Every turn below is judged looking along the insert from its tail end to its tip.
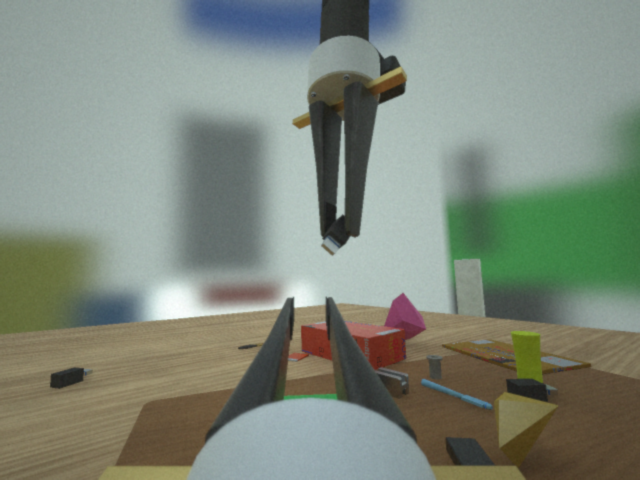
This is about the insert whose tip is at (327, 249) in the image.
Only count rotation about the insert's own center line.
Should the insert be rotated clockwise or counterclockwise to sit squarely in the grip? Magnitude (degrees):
Counterclockwise, 27°
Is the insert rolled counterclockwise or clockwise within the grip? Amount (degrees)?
Clockwise, 27°
